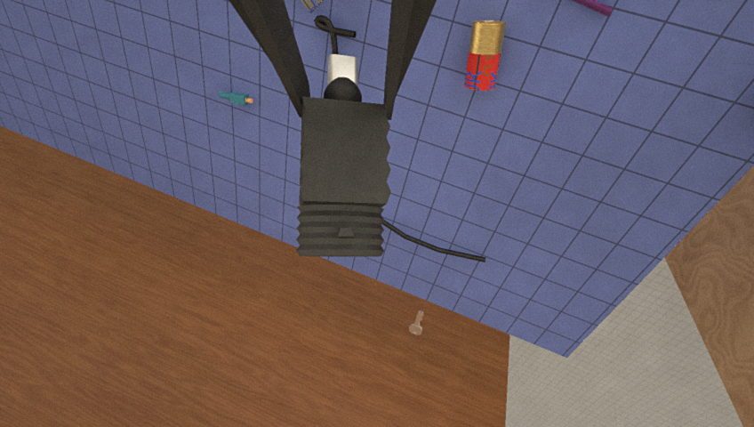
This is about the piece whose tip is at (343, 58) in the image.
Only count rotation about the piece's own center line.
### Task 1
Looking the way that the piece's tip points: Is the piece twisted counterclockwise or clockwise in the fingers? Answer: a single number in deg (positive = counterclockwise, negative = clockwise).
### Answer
-11
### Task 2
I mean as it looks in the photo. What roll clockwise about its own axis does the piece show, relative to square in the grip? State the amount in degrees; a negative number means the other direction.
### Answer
11
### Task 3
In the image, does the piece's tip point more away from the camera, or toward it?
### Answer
Away
